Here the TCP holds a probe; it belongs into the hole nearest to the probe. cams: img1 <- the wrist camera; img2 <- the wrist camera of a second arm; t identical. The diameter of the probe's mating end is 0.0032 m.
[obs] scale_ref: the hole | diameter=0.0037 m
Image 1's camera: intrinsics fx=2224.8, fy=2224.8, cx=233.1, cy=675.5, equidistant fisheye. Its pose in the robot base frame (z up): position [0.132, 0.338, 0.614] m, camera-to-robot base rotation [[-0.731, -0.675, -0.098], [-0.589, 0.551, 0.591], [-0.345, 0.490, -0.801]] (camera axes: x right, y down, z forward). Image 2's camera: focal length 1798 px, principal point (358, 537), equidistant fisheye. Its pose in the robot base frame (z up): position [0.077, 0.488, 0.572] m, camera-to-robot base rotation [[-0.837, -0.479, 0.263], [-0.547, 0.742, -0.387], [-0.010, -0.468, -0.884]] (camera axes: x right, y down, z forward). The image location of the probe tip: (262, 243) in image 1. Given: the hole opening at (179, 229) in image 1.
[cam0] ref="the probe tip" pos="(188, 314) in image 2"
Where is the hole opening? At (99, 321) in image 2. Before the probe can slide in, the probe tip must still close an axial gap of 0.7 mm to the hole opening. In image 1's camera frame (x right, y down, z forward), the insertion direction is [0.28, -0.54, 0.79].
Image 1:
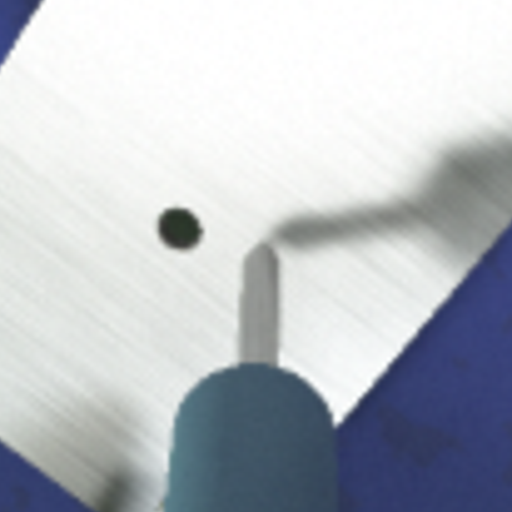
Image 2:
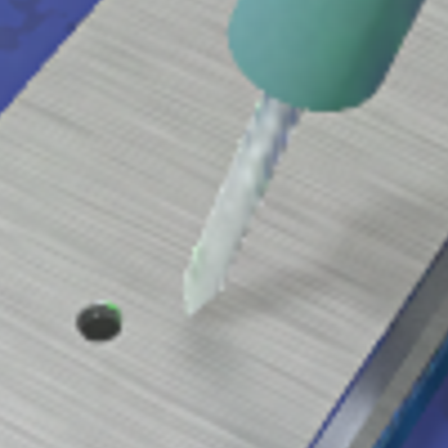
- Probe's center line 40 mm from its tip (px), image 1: (252, 475)
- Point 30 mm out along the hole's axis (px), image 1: (56, 383)
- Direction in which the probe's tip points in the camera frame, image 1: [0.03, -0.56, 0.83]
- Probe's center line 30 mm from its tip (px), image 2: (289, 88)
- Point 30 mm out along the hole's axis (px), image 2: (76, 94)
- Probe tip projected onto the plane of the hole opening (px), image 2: (188, 318)
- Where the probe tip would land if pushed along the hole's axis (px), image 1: (264, 239)
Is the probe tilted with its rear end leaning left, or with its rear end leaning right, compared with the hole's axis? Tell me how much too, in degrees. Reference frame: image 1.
Right, 14.5 deg
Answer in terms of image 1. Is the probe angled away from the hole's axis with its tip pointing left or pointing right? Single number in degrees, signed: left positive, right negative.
14.5
